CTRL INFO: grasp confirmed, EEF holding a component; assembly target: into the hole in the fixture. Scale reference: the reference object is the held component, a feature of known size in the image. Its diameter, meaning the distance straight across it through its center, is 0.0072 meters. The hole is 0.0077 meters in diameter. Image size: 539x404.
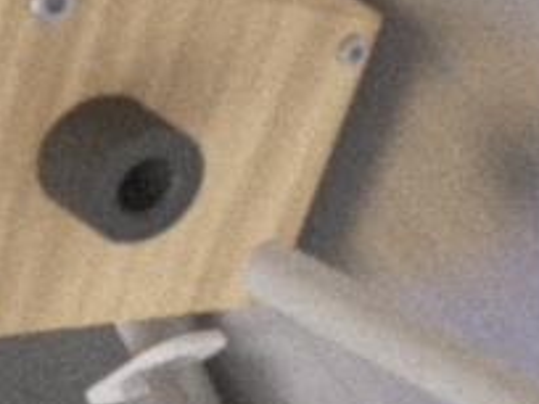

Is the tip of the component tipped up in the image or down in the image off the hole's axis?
Down

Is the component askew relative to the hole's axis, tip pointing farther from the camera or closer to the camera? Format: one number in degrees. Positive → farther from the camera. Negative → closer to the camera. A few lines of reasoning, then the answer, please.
Tip at (261, 266)
30 mm back along its center line: (479, 383)
If it were straight, that would be at (457, 401)
The difference has a component of 8.8 px farther from the camera
At about 3.65 px/mm, that's 8.8 / 3.65 = 2.4 mm
Its back end leans asin(2.4 / 30) = 5° that way, so its tip points closer to the camera
So: -5

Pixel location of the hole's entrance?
(149, 187)

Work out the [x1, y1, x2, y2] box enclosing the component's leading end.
[239, 238, 282, 293]

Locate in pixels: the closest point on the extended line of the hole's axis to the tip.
(262, 266)

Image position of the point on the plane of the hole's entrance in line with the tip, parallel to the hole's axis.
(148, 187)
